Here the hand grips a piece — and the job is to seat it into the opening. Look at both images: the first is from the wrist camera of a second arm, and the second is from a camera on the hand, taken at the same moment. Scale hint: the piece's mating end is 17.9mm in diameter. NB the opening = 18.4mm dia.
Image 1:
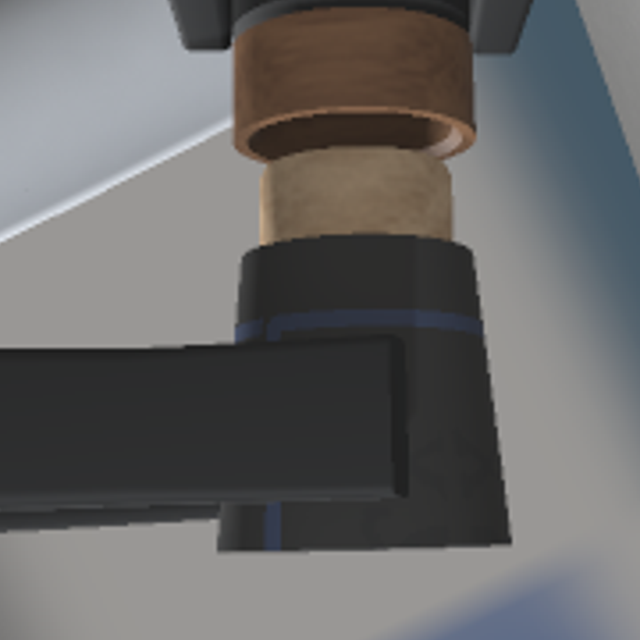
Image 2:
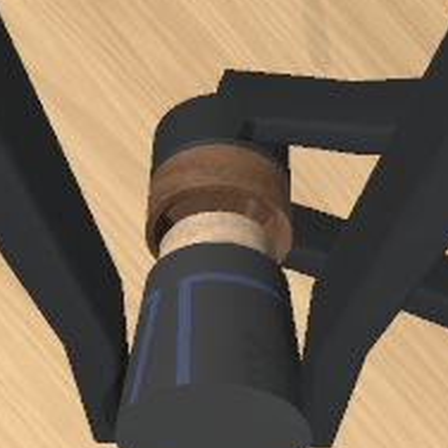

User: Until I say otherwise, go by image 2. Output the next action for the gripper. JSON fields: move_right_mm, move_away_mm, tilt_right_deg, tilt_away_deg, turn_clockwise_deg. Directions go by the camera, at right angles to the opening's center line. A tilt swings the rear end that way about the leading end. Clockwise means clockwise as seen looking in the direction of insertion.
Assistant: {"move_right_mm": 0.0, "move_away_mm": 0.0, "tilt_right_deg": 0, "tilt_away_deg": 0, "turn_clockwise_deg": 0}
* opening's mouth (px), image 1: [354, 142]
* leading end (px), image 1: [355, 170]
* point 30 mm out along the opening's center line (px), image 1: [362, 463]
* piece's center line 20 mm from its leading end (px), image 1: [360, 384]
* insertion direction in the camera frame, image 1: [-0.02, -0.98, 0.18]
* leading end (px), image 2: [218, 250]
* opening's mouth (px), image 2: [218, 237]
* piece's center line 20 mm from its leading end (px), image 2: [215, 351]
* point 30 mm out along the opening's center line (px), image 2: [214, 392]
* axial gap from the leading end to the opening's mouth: 2.8 mm
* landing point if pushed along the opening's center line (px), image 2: [218, 237]
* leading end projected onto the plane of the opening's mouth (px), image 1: [354, 142]
